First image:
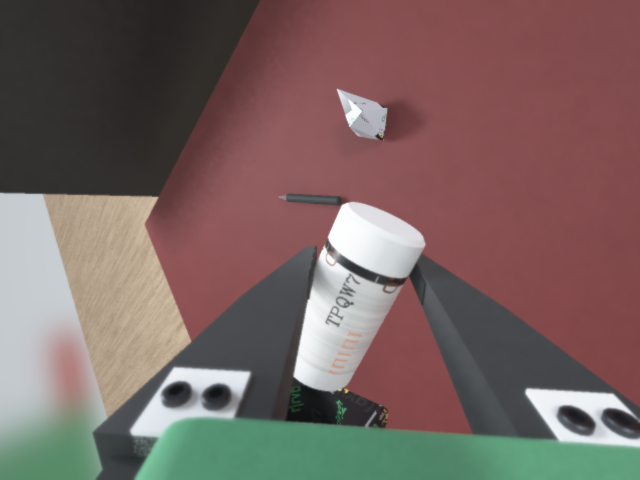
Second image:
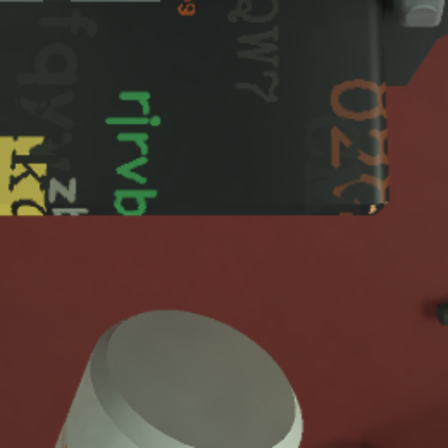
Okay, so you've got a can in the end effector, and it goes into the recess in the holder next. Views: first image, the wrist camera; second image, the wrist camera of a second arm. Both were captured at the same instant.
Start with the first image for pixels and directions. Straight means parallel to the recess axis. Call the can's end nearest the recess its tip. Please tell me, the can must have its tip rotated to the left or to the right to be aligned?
To the right.
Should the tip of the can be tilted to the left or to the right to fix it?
The tip should be tilted to the right.
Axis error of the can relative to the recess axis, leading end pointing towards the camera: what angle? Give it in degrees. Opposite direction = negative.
-7.4
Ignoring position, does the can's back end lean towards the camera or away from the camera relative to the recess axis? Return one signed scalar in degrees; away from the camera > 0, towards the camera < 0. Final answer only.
-7.4
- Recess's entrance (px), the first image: (305, 410)
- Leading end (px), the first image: (314, 361)
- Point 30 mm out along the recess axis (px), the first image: (306, 361)
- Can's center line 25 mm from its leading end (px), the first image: (333, 323)
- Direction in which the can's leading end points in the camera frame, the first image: [-0.37, 0.86, 0.34]
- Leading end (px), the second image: (203, 370)
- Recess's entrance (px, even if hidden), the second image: (230, 192)
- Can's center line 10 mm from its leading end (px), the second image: (183, 424)
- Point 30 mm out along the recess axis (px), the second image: (227, 370)
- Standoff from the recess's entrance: 31 mm
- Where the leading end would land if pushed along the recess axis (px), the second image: (207, 191)
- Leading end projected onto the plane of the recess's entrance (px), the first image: (313, 412)
